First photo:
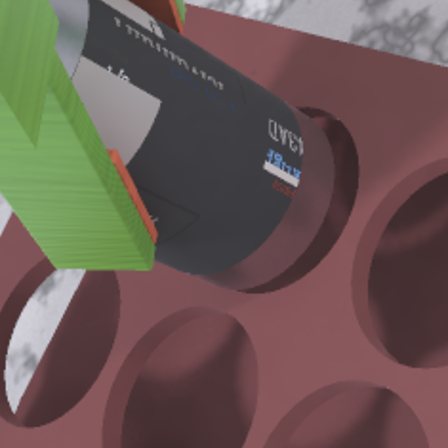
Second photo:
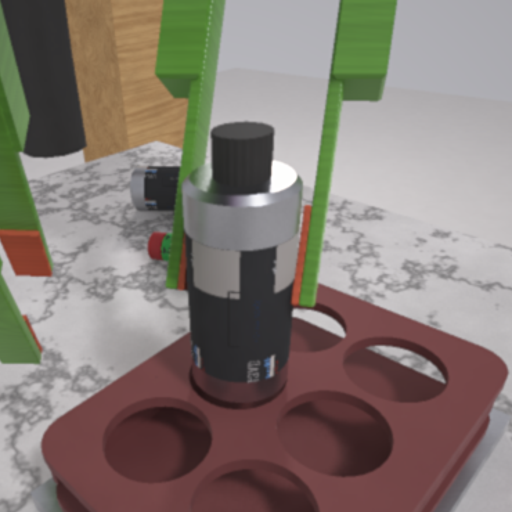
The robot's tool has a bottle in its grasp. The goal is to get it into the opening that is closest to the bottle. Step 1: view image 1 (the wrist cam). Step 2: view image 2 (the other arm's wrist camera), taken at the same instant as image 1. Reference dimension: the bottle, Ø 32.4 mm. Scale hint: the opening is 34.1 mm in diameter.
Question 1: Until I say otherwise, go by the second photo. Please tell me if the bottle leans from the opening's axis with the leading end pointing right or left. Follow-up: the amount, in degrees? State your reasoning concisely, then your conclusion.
Leading end at (239, 373)
50 mm back along its center line: (241, 243)
If it were straight, that would be at (238, 243)
The difference has a component of 2.2 px right
At about 3.48 px/mm, that's 2.2 / 3.48 = 0.6 mm
Its back end leans asin(0.6 / 50) = 1° that way, so its leading end points left
Final answer: left, 1°

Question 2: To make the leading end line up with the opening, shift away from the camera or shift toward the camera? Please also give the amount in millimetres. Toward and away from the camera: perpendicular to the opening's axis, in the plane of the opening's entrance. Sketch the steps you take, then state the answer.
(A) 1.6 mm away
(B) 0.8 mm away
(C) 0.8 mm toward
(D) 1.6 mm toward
The second photo: leading end at (239, 373), opening at (237, 373)
The first photo: leading end at (264, 201), opening at (278, 197)
Let g be the gap along the axis, d the offset away from the second photo's camera, and s the offset to the right in the second photo
s ≈ 0.7 mm
In the second photo it looks 0.3 mm out along the axis: 0.74 g + 0.67 d = 0.3
In the first photo it looks 1.7 mm out along the axis: 0.72 g - 0.48 d - 0.5 s = 1.7
Solving: g = 1.8 mm, d = -1.6 mm
Final answer: A
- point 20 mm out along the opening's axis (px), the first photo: (198, 153)
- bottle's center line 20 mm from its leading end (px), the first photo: (183, 158)
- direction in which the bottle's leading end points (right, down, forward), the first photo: [0.50, 0.39, 0.78]
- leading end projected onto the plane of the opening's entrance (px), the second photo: (239, 377)
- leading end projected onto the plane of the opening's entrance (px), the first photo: (271, 205)
